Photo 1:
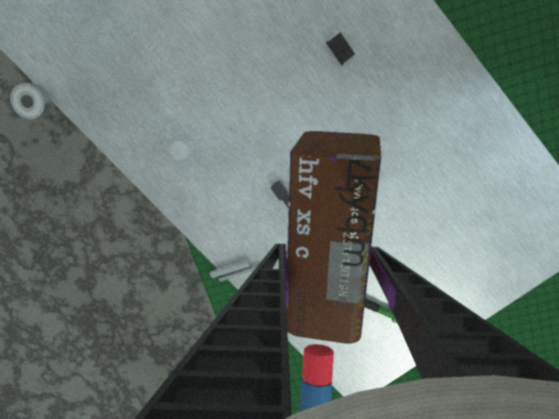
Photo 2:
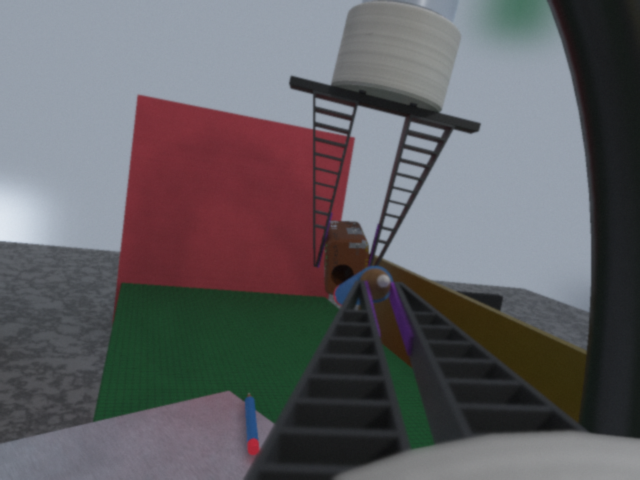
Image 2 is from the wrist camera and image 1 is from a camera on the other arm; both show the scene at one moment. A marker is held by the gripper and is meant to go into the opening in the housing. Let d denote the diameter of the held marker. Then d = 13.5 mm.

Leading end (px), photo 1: [318, 348]
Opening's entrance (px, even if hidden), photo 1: [320, 304]
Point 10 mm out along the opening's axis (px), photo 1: [319, 324]
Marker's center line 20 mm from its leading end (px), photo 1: [316, 392]
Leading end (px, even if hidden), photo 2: [344, 295]
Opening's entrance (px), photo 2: [342, 275]
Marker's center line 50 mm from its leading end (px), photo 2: [353, 291]
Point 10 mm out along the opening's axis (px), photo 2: [343, 279]
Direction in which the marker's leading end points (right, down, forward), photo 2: [-0.04, 0.15, 0.99]
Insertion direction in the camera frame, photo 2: [0.00, -0.21, 0.98]
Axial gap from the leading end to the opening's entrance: 27 mm
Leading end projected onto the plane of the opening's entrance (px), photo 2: [342, 282]
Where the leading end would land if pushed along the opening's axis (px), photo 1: [322, 298]

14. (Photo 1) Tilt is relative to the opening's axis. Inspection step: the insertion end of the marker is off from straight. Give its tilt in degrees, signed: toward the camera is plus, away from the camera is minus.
-21°

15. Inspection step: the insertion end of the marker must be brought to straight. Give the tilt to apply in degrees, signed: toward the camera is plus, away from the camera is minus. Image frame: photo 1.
21°

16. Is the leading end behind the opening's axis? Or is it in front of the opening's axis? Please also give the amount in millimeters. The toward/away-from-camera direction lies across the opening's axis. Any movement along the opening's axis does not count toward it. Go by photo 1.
Behind, 5 mm

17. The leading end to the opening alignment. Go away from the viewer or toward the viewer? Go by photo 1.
Toward

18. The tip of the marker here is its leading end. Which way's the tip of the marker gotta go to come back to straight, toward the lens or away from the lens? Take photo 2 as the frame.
Toward

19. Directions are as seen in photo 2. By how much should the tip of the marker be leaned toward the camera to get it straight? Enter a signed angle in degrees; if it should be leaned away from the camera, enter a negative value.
20°

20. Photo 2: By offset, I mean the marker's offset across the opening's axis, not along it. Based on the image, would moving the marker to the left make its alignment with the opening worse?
Yes

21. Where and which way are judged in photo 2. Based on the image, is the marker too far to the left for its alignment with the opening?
Yes
